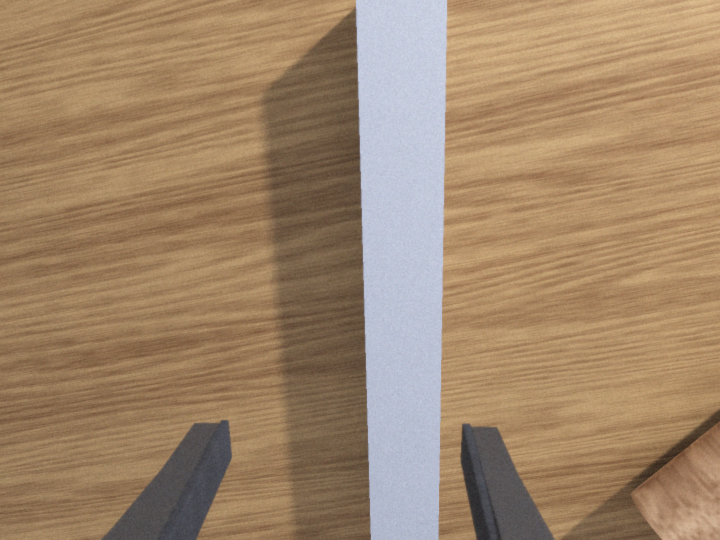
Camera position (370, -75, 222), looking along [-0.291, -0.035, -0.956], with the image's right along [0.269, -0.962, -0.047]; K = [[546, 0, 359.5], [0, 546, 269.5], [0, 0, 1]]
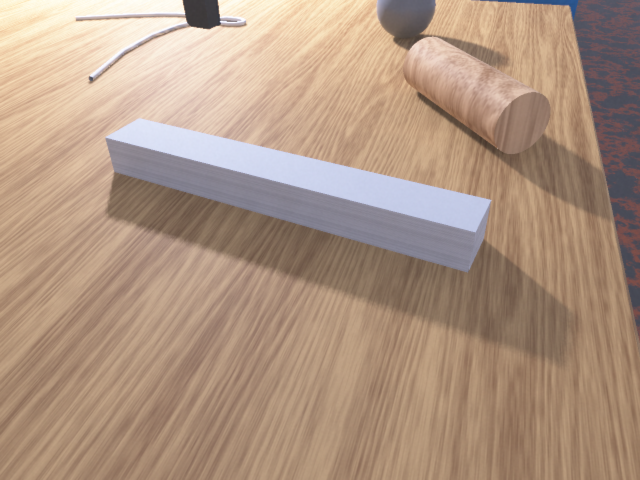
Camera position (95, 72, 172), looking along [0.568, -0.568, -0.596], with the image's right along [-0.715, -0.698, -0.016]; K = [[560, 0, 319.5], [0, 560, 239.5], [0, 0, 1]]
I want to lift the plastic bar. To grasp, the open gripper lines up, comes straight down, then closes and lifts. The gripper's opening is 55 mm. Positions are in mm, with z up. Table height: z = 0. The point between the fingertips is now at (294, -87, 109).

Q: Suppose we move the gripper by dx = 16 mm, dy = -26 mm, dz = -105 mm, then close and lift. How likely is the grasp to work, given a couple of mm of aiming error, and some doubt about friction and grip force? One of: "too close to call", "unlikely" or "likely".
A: too close to call

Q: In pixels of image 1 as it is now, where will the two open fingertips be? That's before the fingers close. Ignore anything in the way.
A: (368, 274) and (500, 274)

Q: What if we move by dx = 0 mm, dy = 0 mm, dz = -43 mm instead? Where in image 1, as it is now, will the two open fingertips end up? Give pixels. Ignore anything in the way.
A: (268, 358) and (442, 359)

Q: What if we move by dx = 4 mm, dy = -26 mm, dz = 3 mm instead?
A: (336, 460) and (574, 464)

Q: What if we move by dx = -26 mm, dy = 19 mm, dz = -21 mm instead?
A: (169, 454) and (358, 457)
